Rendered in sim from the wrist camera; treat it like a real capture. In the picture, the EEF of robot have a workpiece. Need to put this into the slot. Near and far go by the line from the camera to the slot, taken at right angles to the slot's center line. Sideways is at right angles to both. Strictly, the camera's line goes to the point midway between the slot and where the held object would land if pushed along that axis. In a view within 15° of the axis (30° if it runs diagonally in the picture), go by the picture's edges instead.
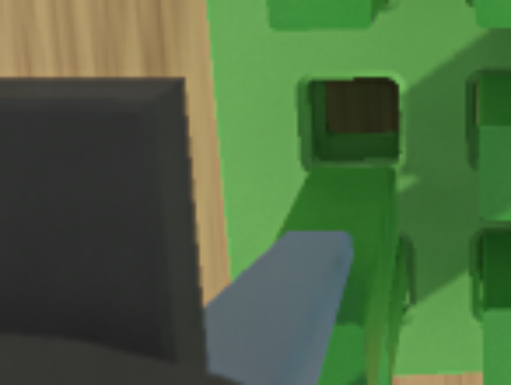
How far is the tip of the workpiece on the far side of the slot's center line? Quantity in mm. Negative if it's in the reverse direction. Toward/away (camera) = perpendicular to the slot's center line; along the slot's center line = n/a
11.3
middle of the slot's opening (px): (353, 124)
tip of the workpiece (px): (353, 209)
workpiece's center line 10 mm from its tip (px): (348, 226)
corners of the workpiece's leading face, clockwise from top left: (307, 167), (396, 166), (398, 249), (311, 251)
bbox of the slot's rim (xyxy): [303, 79, 401, 169]
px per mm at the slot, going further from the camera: 5.1
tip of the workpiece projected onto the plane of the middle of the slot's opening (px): (360, 189)
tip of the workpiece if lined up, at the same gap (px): (345, 141)
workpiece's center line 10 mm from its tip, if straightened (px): (346, 228)
